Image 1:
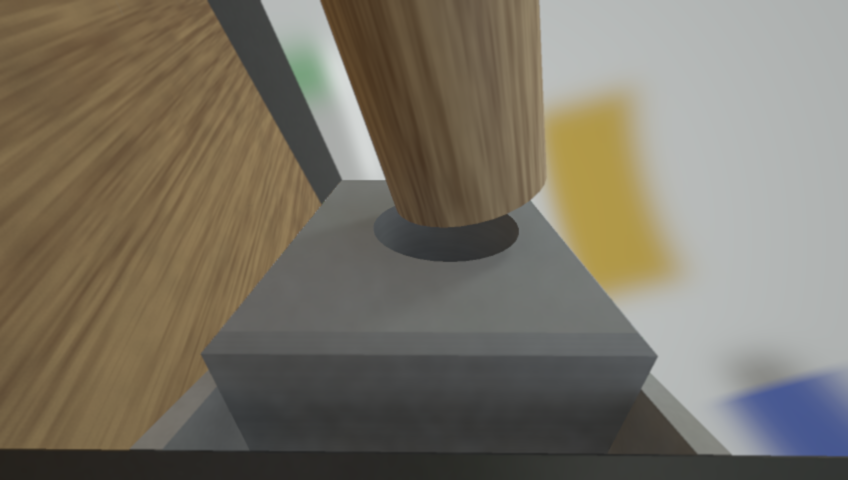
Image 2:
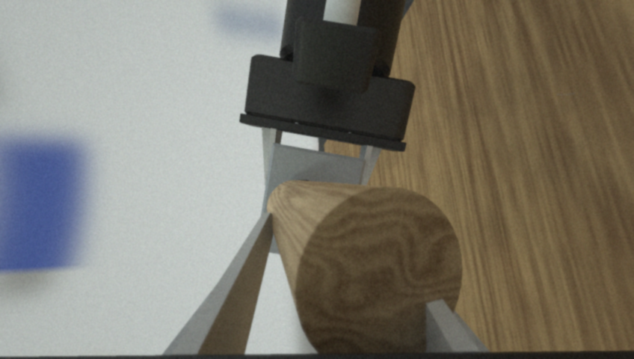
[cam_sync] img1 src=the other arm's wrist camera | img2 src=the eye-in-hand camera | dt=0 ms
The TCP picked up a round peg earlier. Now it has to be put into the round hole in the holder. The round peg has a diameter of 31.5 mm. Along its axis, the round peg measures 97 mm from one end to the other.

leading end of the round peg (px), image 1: (466, 184)
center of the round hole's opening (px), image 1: (445, 223)
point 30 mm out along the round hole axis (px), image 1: (450, 71)
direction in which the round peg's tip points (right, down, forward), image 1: [0.26, 0.79, 0.55]
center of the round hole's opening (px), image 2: (303, 205)
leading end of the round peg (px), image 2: (294, 207)
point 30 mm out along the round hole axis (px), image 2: (298, 217)
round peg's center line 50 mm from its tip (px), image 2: (316, 224)
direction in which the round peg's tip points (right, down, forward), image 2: [-0.26, -0.01, 0.97]
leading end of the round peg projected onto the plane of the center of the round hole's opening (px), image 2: (296, 204)
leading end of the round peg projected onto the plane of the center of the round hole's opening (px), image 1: (463, 223)

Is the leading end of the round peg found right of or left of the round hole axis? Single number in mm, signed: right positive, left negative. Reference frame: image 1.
+4.2

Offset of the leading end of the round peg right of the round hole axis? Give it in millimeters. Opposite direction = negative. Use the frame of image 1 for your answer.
+4.2

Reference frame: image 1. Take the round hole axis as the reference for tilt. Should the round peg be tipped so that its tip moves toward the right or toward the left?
Its tip should move toward the left.

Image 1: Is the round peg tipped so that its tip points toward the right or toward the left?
Its tip points toward the right.

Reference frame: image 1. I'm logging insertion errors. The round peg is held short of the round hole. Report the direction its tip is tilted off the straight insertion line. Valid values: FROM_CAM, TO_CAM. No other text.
FROM_CAM

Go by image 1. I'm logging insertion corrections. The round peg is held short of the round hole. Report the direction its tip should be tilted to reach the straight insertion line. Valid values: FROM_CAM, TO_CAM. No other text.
TO_CAM

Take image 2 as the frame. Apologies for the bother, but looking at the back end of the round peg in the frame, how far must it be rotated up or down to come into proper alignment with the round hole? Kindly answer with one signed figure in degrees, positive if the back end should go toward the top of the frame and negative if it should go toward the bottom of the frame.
-3°

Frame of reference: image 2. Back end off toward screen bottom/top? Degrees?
Toward screen top, 3°
